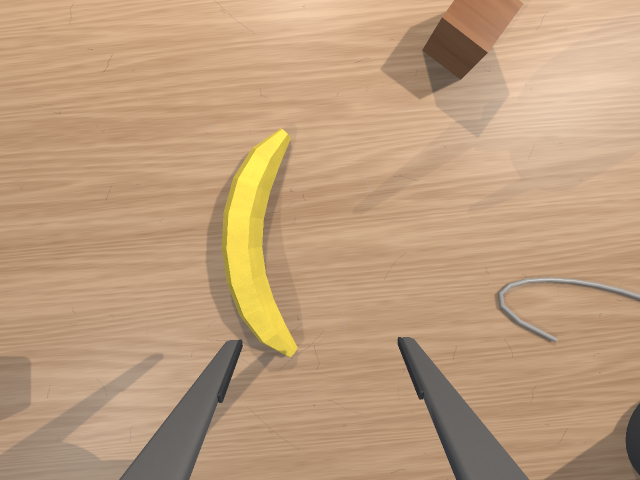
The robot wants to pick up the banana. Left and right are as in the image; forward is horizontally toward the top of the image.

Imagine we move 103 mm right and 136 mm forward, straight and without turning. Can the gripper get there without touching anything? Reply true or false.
true

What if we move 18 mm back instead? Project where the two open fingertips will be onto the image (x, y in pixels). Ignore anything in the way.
[243, 379] and [396, 376]

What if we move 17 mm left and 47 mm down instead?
[233, 312] and [350, 310]
